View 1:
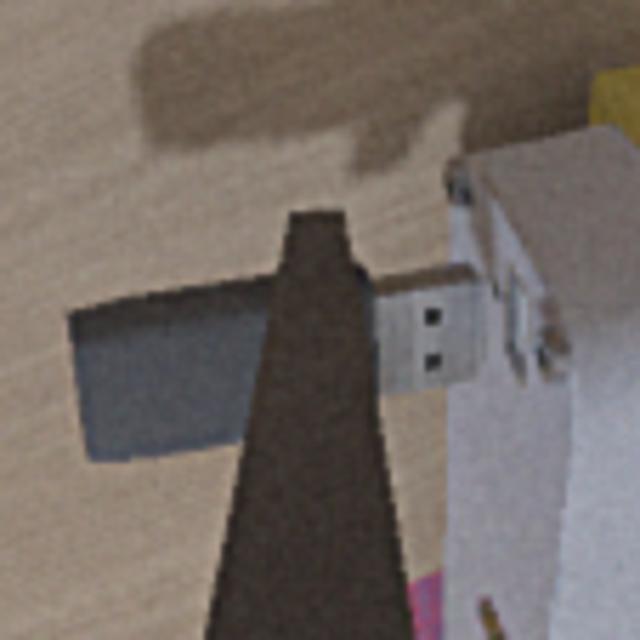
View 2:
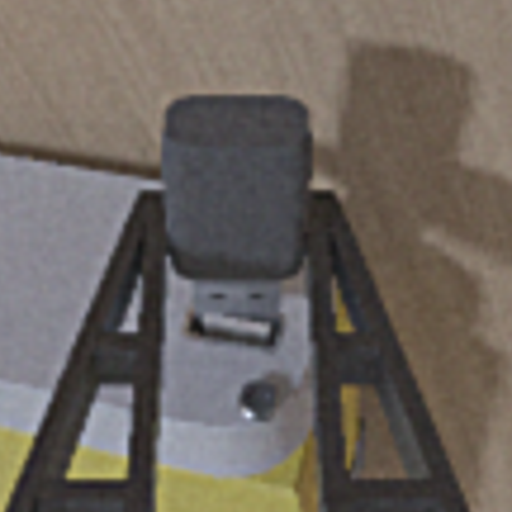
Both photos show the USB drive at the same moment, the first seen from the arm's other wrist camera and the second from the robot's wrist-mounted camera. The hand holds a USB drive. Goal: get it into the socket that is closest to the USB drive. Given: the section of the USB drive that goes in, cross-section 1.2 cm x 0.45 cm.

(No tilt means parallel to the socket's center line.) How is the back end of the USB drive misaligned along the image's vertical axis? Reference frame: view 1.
Tilted up
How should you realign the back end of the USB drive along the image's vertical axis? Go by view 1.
Tilt it down
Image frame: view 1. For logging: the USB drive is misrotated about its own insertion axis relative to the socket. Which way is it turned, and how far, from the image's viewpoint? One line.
counterclockwise 15 degrees
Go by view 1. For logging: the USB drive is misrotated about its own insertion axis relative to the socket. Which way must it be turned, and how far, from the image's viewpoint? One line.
clockwise 15 degrees
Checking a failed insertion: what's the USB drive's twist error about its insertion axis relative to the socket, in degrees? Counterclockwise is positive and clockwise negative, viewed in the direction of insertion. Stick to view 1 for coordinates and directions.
15°
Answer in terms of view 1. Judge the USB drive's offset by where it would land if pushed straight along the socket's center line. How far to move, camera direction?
1 mm toward the camera.
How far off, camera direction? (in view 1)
1 mm too far from the camera.
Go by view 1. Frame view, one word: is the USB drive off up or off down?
up
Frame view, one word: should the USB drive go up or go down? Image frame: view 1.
down
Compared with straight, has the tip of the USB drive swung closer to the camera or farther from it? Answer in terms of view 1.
farther
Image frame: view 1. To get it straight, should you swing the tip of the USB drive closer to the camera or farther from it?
closer
